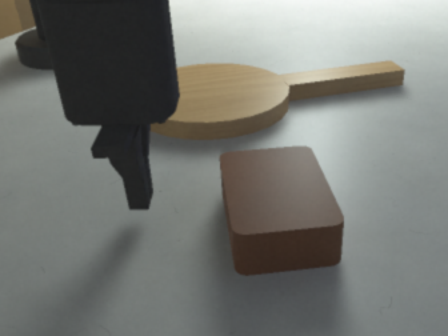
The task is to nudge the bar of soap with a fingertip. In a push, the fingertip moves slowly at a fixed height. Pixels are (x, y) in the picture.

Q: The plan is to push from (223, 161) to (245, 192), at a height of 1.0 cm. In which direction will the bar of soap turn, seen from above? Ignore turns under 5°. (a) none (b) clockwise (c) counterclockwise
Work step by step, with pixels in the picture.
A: In the picture, it goes mostly down.
The center of mass is at (276, 204).
The push's line passes left of the center of mass.
Pushing down, left of the center of mass, turns it counterclockwise.
Answer: c
